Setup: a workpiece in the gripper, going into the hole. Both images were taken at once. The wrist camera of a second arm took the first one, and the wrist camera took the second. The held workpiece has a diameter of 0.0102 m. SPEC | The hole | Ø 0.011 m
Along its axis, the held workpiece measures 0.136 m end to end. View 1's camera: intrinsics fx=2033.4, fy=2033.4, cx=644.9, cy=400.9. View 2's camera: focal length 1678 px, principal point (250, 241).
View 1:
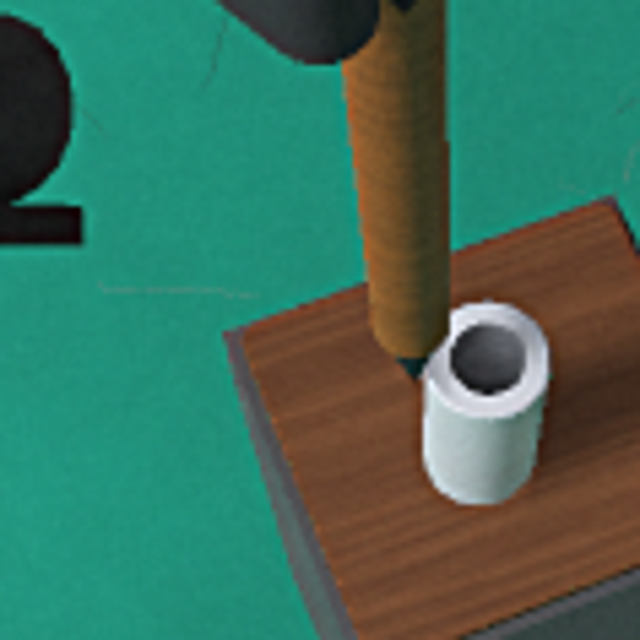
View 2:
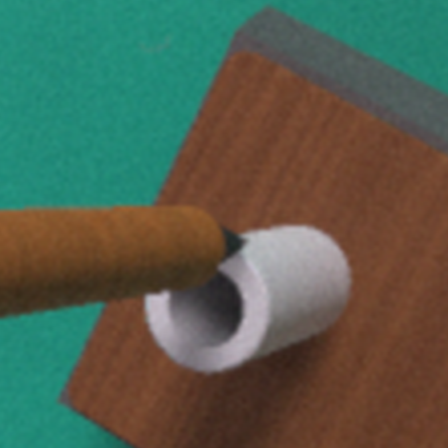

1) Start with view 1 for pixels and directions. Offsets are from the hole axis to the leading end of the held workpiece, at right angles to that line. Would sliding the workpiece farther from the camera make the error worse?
No
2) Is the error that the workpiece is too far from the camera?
No
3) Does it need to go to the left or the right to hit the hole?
right
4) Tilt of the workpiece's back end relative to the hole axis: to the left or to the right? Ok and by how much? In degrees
Left, 1°
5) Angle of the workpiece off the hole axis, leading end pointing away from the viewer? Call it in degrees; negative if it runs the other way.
+2
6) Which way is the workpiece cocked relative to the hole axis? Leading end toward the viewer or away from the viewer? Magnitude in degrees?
Away, 2°
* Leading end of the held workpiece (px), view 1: (415, 379)
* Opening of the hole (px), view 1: (488, 358)
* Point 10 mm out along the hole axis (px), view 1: (490, 332)
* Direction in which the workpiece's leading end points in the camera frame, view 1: [-0.08, 0.32, 0.94]
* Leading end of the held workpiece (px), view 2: (244, 241)
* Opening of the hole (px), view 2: (205, 307)
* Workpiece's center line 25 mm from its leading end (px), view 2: (177, 247)
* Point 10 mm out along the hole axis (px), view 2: (179, 315)
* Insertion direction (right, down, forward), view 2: [0.32, -0.06, 0.95]
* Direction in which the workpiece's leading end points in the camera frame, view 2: [0.32, -0.03, 0.95]
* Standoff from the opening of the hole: 0.2 mm
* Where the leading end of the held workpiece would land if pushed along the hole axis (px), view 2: (245, 241)
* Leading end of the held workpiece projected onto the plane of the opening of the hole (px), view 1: (415, 379)
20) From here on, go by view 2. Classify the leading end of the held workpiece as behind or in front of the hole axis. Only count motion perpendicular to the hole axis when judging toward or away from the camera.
In front
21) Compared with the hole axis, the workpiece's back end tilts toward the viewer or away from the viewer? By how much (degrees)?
0°
